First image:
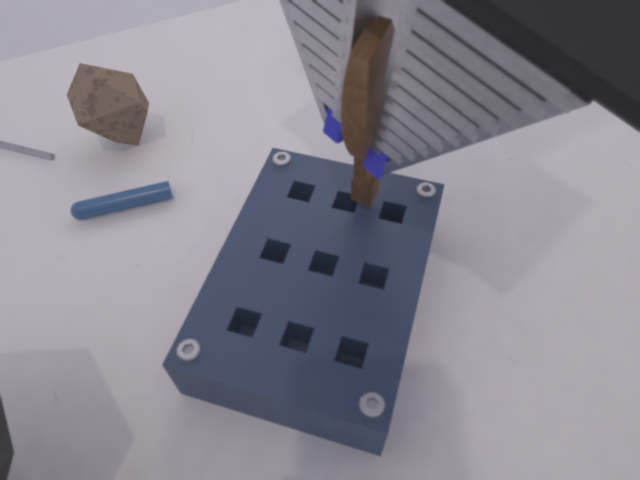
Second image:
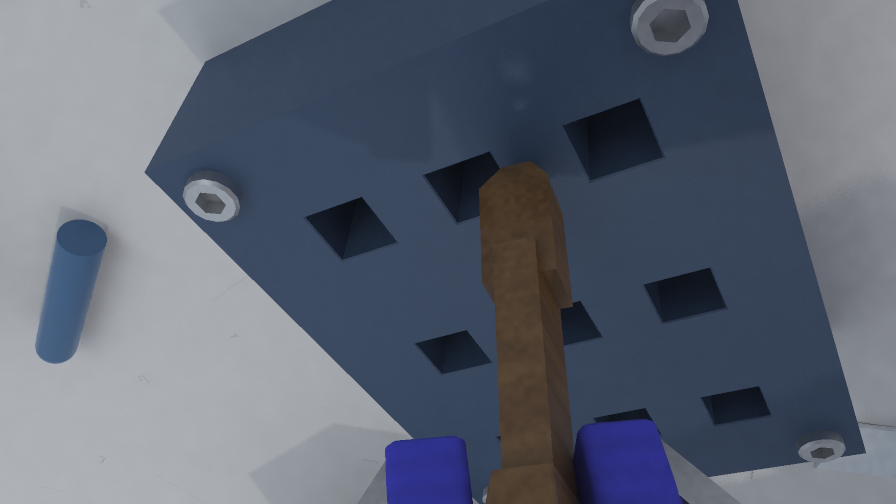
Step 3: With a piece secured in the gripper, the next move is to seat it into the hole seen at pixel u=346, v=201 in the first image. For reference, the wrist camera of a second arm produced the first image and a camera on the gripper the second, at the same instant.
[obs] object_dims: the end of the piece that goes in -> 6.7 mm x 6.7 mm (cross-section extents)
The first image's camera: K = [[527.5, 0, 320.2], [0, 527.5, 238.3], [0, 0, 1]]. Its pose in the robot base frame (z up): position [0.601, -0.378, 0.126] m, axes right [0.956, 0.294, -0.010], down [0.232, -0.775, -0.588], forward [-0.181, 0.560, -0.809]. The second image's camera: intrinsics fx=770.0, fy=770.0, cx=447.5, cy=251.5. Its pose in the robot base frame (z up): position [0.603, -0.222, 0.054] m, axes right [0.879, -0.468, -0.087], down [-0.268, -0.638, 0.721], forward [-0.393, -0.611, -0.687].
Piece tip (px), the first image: x=364, y=200
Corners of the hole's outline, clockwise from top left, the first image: x=338, y=190, x=360, y=195, x=354, y=212, x=331, y=207
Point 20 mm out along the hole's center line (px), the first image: x=348, y=157
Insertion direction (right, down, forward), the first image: [0.01, 0.59, 0.81]
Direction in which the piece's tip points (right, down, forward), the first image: [0.05, 0.44, 0.89]
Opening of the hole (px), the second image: x=472, y=190
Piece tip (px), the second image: x=519, y=173
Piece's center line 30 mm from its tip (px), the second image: x=540, y=463
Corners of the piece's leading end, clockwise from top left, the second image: x=501, y=167, x=530, y=160, x=537, y=179, x=509, y=185
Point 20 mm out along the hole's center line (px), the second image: x=458, y=341
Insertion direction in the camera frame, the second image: [0.09, -0.72, 0.69]
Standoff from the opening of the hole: 1.2 mm
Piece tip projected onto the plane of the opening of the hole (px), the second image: x=520, y=165
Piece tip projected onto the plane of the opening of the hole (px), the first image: x=364, y=203
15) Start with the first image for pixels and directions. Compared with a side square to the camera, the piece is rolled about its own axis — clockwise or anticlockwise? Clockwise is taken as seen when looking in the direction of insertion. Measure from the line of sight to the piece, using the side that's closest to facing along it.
Clockwise
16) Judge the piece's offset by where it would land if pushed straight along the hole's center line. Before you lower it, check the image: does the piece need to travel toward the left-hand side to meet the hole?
Yes
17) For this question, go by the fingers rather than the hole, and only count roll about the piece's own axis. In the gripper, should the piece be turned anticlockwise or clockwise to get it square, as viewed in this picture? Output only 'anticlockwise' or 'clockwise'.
clockwise
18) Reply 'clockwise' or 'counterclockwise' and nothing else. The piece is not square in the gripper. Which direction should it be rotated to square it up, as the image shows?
clockwise
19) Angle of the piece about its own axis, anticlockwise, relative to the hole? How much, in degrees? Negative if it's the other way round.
-9
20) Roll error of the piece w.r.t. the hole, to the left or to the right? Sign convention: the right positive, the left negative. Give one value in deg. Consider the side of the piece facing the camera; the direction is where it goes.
-9
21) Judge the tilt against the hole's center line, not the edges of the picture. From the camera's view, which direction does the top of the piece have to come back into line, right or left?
Right
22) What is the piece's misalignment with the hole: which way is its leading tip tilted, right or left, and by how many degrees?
Right, 2 degrees
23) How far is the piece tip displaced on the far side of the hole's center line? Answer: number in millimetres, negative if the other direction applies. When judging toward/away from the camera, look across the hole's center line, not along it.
-0.2
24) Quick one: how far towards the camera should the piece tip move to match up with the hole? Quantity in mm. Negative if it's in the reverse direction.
-0.2
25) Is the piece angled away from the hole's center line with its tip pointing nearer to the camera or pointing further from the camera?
Further
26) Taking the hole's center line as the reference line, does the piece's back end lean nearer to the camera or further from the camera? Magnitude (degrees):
Nearer, 10°
